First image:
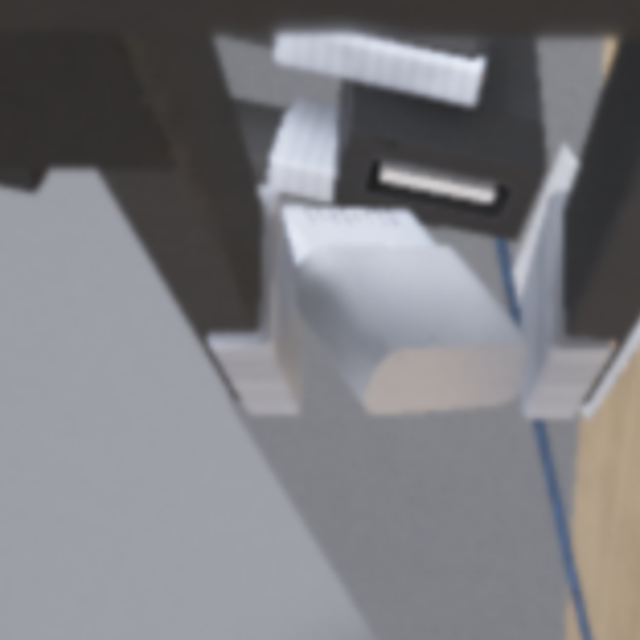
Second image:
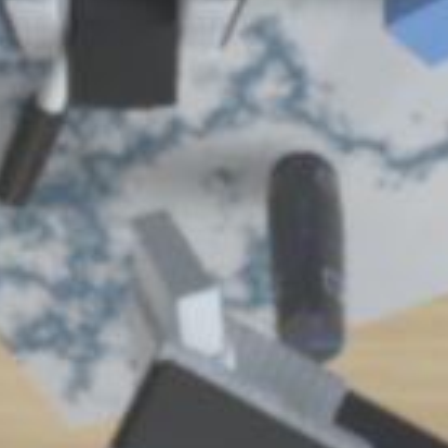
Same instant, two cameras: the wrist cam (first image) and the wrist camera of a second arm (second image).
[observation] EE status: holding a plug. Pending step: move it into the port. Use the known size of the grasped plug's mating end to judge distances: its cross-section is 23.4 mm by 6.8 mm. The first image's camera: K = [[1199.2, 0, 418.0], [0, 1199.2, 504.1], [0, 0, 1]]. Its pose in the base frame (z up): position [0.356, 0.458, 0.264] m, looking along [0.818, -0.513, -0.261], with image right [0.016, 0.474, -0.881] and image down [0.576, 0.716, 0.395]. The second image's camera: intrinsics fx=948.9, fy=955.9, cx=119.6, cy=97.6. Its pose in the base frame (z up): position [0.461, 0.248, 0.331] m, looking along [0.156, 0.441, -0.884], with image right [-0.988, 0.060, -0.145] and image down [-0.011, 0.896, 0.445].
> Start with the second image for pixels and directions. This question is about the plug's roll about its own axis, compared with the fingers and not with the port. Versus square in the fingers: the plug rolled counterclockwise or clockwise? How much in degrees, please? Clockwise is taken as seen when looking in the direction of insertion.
clockwise, 21°
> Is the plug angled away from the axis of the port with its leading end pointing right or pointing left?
left
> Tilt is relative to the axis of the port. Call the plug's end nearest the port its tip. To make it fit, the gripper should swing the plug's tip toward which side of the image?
Right
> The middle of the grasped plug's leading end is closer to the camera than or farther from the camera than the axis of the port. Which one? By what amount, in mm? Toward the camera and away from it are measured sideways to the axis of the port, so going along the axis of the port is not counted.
closer, 16.1 mm
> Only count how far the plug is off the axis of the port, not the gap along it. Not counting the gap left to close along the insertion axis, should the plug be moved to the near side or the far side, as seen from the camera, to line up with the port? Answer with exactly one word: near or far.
far
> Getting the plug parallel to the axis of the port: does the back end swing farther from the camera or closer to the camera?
closer
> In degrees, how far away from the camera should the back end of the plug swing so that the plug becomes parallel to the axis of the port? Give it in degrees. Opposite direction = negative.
-28
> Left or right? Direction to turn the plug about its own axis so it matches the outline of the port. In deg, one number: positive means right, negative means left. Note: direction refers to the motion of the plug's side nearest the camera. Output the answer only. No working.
-8
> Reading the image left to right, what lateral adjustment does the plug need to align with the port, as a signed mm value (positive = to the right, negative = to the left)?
-9.2 mm
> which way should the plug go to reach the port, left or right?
left
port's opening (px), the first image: (438, 189)
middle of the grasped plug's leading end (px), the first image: (338, 228)
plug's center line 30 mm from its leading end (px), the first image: (436, 356)
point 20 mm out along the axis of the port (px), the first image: (438, 275)
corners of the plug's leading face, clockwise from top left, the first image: (273, 206), (411, 210), (396, 249), (261, 247)
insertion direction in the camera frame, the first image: [0.01, -0.82, 0.58]
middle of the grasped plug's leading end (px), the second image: (170, 250)
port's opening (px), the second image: (116, 108)
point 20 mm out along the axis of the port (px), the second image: (114, 226)
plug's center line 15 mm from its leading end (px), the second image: (178, 328)
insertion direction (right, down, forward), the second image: [0.02, -1.00, 0.04]
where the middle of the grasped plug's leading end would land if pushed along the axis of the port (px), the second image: (173, 106)
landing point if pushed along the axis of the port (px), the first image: (344, 133)
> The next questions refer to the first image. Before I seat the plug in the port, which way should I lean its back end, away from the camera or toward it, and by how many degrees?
Away from the camera, by 5 degrees.
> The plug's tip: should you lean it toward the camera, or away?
toward
